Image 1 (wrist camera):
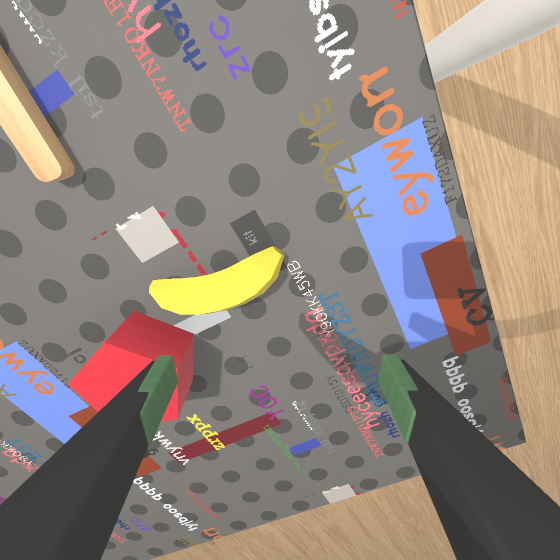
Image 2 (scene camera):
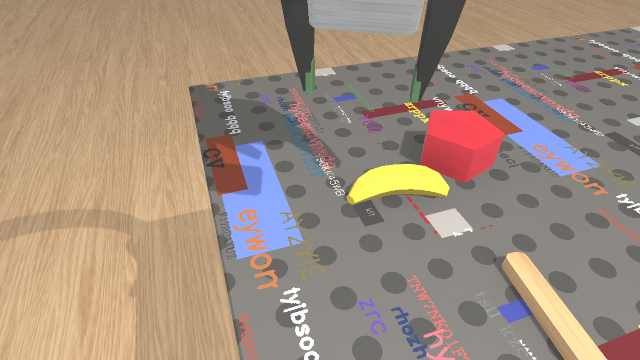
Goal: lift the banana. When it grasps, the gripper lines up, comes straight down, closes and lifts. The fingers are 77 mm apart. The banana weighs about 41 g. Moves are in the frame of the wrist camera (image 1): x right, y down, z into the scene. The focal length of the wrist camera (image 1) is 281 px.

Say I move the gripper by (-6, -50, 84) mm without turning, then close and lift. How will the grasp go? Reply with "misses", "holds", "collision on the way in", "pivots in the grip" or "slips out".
slips out

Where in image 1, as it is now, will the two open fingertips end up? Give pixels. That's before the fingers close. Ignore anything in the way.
(213, 256) and (327, 255)

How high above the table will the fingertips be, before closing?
12 mm

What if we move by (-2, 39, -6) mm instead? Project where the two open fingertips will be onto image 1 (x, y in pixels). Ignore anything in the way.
(165, 484) and (380, 482)

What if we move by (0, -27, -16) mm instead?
(158, 301) and (397, 300)
